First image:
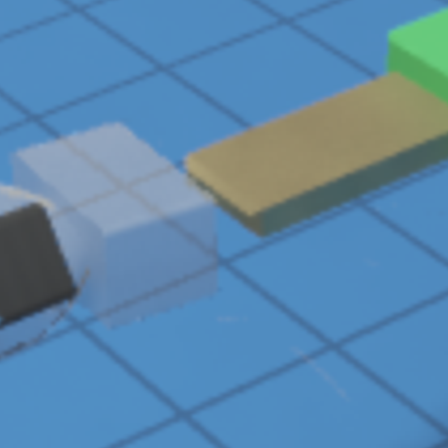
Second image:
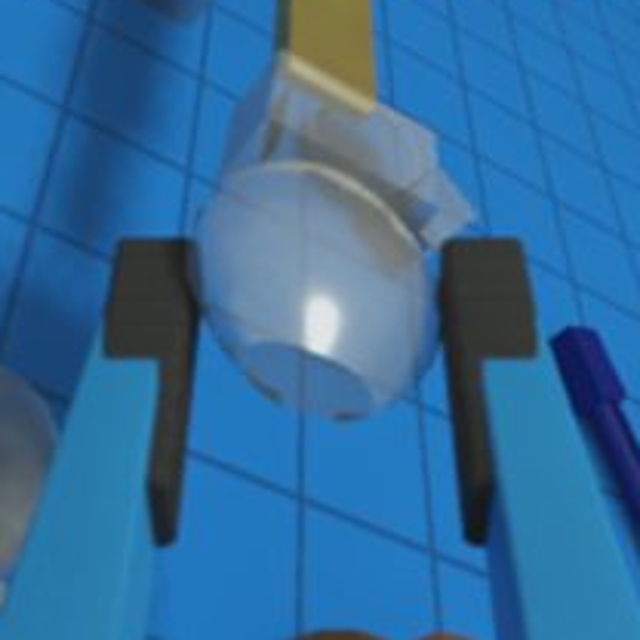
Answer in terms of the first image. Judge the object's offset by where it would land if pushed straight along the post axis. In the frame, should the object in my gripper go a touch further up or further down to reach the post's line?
down
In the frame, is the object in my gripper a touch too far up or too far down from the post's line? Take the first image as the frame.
up
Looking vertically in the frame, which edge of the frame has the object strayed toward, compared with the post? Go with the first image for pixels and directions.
The top edge
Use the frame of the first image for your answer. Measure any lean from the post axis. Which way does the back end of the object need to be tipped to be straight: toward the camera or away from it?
The back end needs to be tipped toward the camera.
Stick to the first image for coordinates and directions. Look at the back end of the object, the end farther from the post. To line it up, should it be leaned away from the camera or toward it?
Toward it
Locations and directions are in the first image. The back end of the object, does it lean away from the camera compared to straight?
Yes
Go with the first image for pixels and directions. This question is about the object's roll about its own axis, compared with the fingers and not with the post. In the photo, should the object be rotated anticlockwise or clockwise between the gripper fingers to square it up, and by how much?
It should be rotated 31.4° anticlockwise between the fingers.
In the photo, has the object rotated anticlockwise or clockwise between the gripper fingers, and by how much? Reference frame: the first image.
It has rotated 31.4° clockwise between the fingers.
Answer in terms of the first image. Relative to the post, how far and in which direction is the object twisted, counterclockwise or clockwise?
It's twisted 5.5° counterclockwise.
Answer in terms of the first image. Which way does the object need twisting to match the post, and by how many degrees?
Clockwise, 5.5°
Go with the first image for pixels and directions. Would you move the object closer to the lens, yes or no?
No
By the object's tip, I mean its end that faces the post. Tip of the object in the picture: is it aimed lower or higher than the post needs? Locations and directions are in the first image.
lower
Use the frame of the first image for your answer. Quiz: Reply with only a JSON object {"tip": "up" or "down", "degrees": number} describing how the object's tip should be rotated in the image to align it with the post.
{"tip": "up", "degrees": 4.9}
